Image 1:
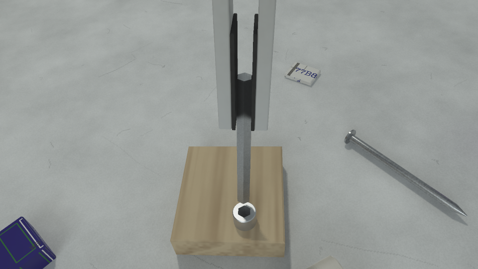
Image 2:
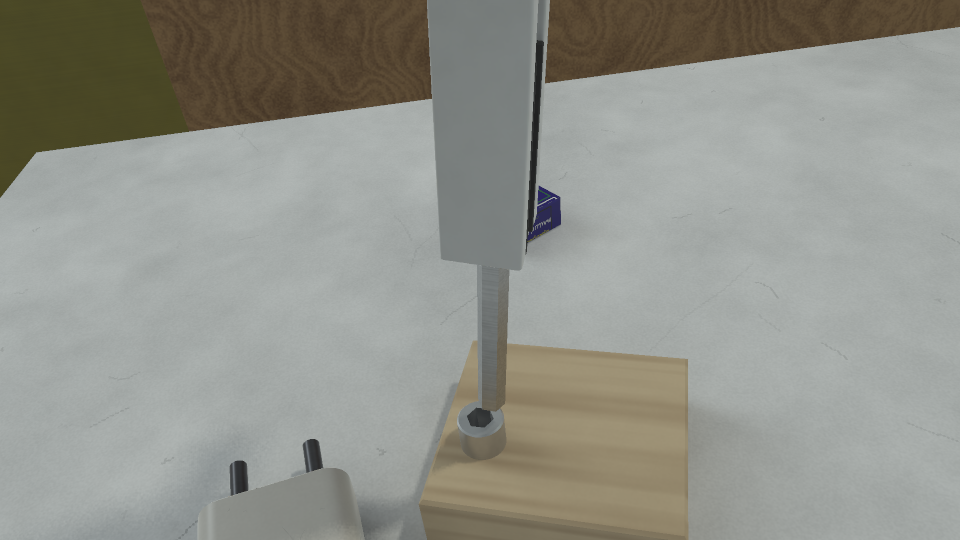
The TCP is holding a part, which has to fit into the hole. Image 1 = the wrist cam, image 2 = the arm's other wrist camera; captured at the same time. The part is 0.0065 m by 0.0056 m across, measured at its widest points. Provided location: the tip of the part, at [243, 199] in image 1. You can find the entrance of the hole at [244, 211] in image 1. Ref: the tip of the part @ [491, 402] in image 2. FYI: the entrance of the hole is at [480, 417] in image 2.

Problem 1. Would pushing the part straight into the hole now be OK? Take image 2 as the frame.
Not yet. Tilt the part's back end 4.7° left and 4.8° away from the camera, pivoting on its leading end. Move the part 0.3 cm left and 0.1 cm away from the camera. Then push it straight in.
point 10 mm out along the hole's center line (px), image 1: [243, 200]
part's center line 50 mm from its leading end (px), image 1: [244, 116]
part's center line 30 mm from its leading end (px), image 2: [492, 311]
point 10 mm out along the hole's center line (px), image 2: [476, 388]
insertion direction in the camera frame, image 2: [0.09, 0.79, 0.61]
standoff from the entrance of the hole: 0.6 cm
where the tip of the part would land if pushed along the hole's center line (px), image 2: [493, 418]
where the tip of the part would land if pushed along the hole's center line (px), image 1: [244, 205]

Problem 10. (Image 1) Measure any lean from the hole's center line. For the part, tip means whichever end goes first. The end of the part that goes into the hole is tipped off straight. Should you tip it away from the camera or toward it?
away

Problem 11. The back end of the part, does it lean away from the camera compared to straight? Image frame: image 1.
Yes
